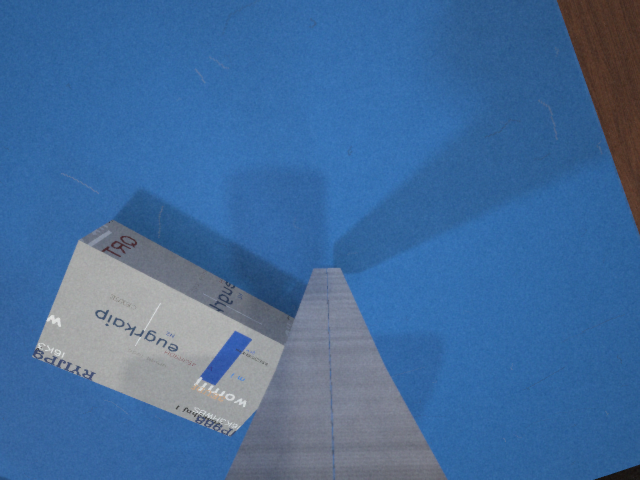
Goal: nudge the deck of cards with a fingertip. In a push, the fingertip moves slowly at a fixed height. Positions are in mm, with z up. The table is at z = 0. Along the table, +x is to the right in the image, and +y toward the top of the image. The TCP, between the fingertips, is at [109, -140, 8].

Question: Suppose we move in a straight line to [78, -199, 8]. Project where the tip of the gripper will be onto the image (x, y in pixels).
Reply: [260, 385]

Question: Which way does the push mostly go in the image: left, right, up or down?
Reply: down

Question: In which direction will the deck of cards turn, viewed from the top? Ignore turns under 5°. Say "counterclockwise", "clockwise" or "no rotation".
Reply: clockwise
